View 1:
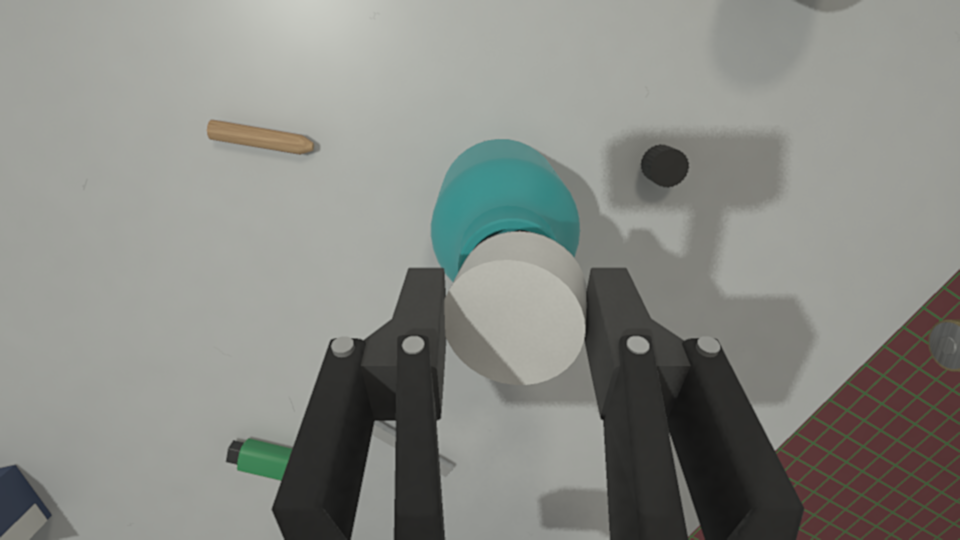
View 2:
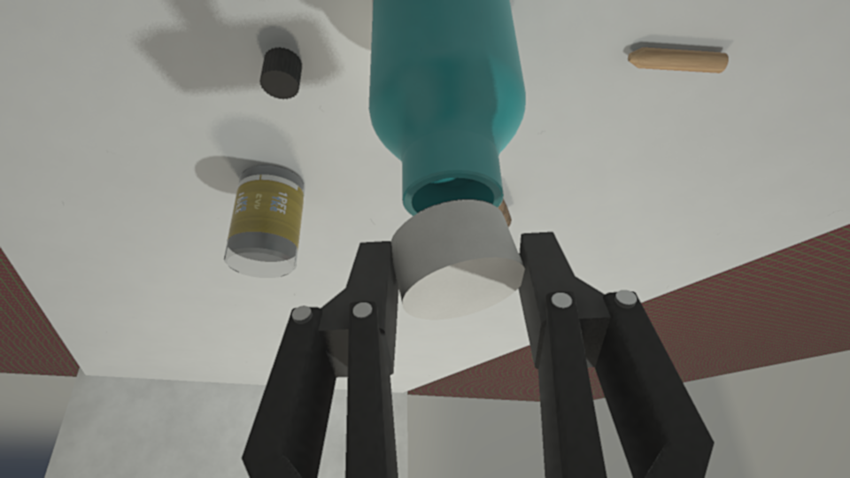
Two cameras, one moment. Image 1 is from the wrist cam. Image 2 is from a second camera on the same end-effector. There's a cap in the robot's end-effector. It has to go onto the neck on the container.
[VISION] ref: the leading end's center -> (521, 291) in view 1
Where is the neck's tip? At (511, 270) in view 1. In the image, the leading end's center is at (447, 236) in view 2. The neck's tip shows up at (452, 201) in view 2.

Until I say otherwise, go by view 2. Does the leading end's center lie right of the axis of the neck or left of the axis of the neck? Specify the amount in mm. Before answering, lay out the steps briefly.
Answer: Leading end at (447, 236), neck at (452, 201)
Gap along the axis ≈ 13.4 mm
Pushed straight on, it lands at (445, 200)
Its miss has a component of 7.1 px left
Scale that way ≈ 3.07 px/mm
Offset = 7.1 / 3.07 = 2.3 mm
Answer: left, 2.3 mm
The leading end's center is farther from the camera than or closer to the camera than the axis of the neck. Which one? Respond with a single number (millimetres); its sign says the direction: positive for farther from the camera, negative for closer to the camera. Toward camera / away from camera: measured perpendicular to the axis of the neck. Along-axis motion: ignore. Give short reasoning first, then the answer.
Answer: View 2: leading end at (447, 236), neck at (452, 201)
View 1: leading end at (521, 291), neck at (511, 270)
Let g be the gap along the axis, d the offset away from view 2's camera, and s the offset to the right in view 2
s ≈ -2.3 mm
In view 2 it looks 10.8 mm out along the axis: 0.85 g + 0.53 d = 10.8
In view 1 it looks 6.4 mm out along the axis: 0.37 g - 0.92 d - 0.14 s = 6.4
Solving: g = 13.5 mm, d = -1.2 mm
Answer: -1.2
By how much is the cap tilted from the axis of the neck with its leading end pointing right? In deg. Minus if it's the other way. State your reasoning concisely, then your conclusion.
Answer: Leading end at (447, 236)
10 mm back along its center line: (456, 264)
If it were straight, that would be at (449, 266)
The difference has a component of 6.9 px right
At about 3.33 px/mm, that's 6.9 / 3.33 = 2.1 mm
Its rear end leans asin(2.1 / 10) = 12° that way, so its leading end points left
Answer: -12
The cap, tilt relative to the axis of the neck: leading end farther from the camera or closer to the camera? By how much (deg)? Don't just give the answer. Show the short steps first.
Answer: If it were straight, the cap would be seen about 62° from end-on
It's seen about 59° from end-on
Its rear end leans 62 - 59 = 3° closer to the camera, so its leading end points farther from the camera
Answer: farther, 3°
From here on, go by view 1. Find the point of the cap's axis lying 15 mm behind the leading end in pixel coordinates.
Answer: (514, 317)
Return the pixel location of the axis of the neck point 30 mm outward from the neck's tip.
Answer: (517, 312)
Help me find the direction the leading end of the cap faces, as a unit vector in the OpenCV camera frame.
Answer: [0.21, -0.42, 0.88]
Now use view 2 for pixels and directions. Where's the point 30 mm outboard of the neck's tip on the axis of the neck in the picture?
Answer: (458, 287)
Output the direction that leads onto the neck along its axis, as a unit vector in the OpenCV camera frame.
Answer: [-0.03, -0.89, 0.46]
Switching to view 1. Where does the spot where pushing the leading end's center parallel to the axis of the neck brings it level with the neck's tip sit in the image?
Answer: (518, 273)
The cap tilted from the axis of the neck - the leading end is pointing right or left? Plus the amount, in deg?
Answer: right, 12°
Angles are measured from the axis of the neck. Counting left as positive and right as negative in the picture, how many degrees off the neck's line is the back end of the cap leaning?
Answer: 12°
